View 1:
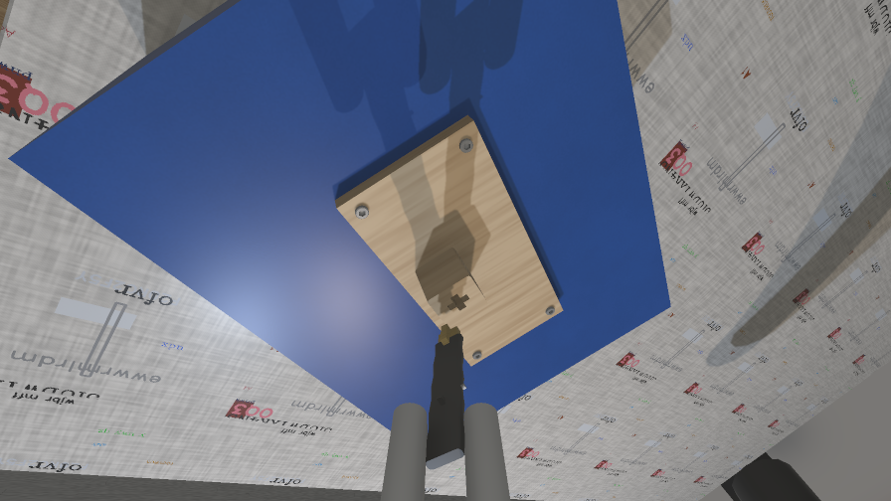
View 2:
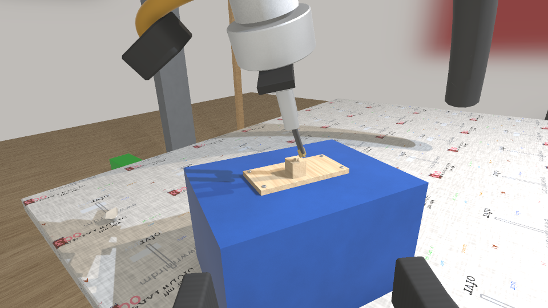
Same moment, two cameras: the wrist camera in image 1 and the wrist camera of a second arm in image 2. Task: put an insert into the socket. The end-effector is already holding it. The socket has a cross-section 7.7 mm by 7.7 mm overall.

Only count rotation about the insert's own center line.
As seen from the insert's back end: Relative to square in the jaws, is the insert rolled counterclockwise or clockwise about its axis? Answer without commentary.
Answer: counterclockwise
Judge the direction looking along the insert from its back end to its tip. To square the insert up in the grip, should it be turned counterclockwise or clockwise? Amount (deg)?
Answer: clockwise, 30°
